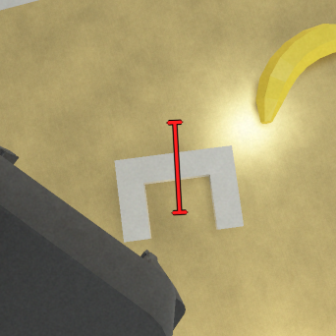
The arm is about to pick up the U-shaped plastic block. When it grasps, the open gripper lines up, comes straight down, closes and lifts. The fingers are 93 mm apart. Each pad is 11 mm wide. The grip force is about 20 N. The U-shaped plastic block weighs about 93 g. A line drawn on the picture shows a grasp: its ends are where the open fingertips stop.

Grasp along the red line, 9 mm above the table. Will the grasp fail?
No
